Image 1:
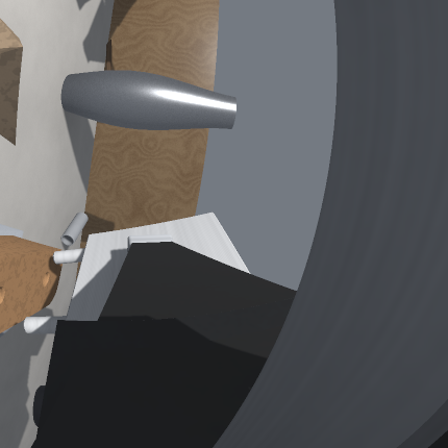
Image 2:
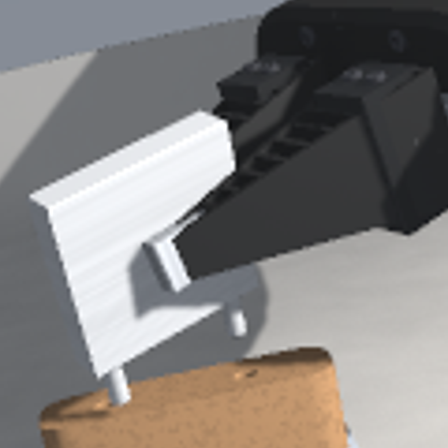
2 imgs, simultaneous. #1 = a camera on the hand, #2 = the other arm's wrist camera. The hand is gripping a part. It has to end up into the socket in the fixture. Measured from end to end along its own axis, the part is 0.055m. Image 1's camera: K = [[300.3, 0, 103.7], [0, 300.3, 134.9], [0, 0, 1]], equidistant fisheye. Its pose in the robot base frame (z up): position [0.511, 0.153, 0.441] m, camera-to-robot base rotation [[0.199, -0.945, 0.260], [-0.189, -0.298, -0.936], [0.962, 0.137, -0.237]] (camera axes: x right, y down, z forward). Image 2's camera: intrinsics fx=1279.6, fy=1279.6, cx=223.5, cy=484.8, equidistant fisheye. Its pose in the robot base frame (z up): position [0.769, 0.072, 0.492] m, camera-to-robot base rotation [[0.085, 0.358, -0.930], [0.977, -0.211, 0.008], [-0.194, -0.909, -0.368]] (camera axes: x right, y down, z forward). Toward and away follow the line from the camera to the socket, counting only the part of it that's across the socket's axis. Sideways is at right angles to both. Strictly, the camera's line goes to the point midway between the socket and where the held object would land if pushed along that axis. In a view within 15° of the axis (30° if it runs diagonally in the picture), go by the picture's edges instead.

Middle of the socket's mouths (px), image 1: (26, 286)
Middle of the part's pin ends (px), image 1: (42, 287)
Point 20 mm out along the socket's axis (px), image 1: (88, 305)
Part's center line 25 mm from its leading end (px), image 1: (126, 279)
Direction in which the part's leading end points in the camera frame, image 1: [-0.98, 0.19, 0.11]
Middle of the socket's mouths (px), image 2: (175, 389)
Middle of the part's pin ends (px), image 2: (179, 366)
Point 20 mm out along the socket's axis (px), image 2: (157, 307)
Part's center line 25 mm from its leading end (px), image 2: (157, 276)
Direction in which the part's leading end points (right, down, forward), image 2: [0.17, 0.72, 0.67]
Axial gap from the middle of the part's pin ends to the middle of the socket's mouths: 5.9 mm
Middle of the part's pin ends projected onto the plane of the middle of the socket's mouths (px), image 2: (185, 390)
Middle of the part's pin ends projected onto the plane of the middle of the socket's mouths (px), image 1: (24, 281)
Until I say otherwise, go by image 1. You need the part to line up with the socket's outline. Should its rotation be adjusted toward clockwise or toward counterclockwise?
It should be adjusted toward clockwise.
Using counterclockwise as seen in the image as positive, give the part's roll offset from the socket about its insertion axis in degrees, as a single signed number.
28
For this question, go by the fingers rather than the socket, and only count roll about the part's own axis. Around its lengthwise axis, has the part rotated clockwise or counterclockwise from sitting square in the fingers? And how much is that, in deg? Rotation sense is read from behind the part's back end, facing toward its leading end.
0°
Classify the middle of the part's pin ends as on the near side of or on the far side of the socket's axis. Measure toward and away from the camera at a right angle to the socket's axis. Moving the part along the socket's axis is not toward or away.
Near side
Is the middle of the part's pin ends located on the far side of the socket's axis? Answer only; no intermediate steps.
No
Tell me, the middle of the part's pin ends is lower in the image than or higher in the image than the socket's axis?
Higher
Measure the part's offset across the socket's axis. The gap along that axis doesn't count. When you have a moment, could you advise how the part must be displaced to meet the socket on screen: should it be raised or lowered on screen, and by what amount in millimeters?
Lowered, 1.5 mm
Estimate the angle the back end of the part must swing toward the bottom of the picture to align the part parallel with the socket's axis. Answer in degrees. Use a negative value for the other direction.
+20
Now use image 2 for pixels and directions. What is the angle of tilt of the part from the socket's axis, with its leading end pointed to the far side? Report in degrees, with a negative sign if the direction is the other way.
+20
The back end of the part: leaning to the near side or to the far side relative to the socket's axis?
Near side
